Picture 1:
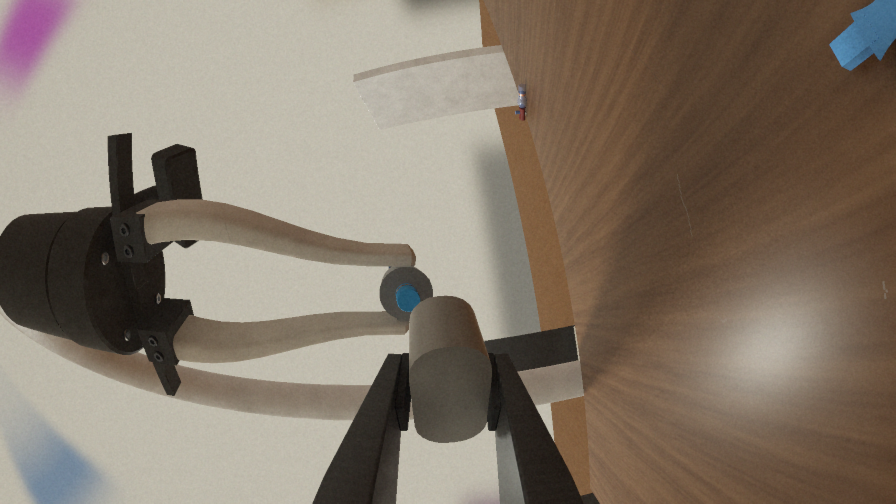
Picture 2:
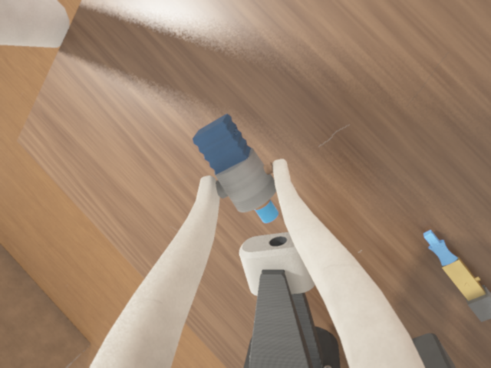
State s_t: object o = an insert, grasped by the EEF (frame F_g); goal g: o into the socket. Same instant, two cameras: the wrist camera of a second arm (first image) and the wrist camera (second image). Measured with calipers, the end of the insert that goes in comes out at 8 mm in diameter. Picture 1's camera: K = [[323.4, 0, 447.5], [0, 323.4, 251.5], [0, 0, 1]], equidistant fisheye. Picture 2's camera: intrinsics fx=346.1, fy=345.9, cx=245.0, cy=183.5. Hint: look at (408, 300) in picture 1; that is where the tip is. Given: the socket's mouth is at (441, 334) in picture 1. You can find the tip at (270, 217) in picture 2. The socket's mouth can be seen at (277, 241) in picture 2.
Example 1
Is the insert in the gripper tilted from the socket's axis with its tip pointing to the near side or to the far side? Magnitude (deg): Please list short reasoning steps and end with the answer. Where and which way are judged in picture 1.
Tip at (408, 300)
30 mm back along its center line: (403, 285)
If it were straight, that would be at (409, 265)
The difference has a component of 18.1 px to the far side
At about 2.15 px/mm, that's 18.1 / 2.15 = 8.4 mm
Its back end leans asin(8.4 / 30) = 16° that way, so its tip points to the near side
=> Near side, 16°
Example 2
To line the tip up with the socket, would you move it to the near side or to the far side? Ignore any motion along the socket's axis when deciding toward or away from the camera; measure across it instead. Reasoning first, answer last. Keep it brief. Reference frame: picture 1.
Picture 1: tip at (408, 300), socket at (441, 334)
Picture 2: tip at (270, 217), socket at (277, 241)
Let g be the gap along the axis, d the offset away from picture 1's camera, and s the offset to the right in picture 1
s ≈ -9.4 mm
In picture 1 it looks 12.6 mm out along the axis: 0.58 g - 0.81 d - 0.07 s = 12.6
In picture 2 it looks 10.8 mm out along the axis: 0.86 g + 0.11 d + 0.49 s = 10.8
Solving: g = 18.1 mm, d = -1.8 mm
=> Far side
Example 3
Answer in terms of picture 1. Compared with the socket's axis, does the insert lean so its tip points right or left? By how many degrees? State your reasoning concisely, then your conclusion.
Tip at (408, 300)
30 mm back along its center line: (403, 285)
If it were straight, that would be at (409, 265)
The difference has a component of 7.8 px left
At about 2.36 px/mm, that's 7.8 / 2.36 = 3.3 mm
Its back end leans asin(3.3 / 30) = 6° that way, so its tip points right
=> Right, 6°
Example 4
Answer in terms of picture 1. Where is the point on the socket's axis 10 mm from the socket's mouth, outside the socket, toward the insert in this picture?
(438, 316)
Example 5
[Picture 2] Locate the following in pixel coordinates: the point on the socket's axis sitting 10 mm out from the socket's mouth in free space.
(273, 223)
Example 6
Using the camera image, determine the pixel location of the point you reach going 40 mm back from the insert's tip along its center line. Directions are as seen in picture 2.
(220, 141)
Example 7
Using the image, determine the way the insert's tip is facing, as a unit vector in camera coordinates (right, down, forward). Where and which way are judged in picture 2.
[0.52, 0.78, 0.35]
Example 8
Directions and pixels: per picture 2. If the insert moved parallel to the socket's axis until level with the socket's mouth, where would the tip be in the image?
(279, 252)
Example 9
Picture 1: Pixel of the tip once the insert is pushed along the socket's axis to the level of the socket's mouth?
(408, 331)
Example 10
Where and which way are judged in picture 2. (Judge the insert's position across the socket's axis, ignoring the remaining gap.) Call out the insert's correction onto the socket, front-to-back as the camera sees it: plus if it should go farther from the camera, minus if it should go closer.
+9.6 mm
